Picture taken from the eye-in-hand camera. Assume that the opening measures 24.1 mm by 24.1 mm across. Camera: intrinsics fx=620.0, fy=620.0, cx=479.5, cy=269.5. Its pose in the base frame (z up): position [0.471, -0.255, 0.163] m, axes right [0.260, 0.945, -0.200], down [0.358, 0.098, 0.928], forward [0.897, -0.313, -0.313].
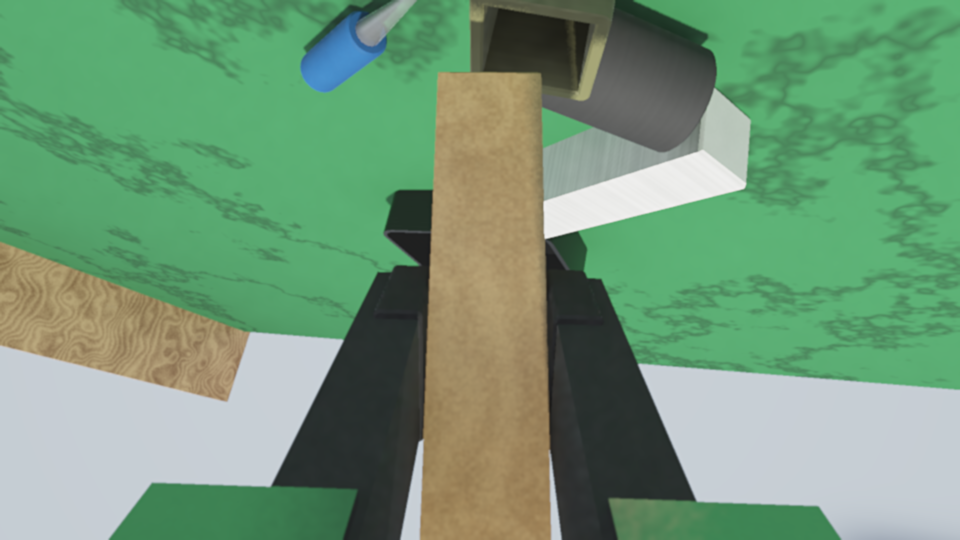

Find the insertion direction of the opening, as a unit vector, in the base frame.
[0.00, 0.00, -1.00]
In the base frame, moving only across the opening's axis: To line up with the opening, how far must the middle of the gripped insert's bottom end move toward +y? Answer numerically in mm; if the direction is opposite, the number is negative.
6.9
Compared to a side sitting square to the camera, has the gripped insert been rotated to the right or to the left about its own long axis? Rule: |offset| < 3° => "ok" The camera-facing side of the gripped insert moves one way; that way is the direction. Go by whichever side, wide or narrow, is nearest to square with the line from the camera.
ok
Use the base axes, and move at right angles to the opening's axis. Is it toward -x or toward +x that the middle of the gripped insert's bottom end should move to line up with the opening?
+x
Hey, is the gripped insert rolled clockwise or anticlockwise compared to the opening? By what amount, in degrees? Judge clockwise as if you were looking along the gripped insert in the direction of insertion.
1° anticlockwise
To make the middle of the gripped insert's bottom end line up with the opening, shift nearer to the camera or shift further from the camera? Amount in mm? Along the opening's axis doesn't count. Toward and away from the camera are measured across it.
0.6 mm further
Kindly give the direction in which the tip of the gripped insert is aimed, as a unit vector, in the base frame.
[-0.05, -0.18, -0.98]
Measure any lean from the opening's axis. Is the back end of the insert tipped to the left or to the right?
right
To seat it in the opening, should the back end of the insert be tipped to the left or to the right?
left
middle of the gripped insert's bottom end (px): [489, 99]
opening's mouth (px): [533, 53]
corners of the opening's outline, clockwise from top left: [483, 7], [595, 26], [577, 93], [482, 76]
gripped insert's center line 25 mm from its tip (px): [488, 202]
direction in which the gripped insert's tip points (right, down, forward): [0.01, -0.95, 0.32]
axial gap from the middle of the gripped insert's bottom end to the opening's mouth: 15.0 mm
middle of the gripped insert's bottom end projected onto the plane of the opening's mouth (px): [501, 44]
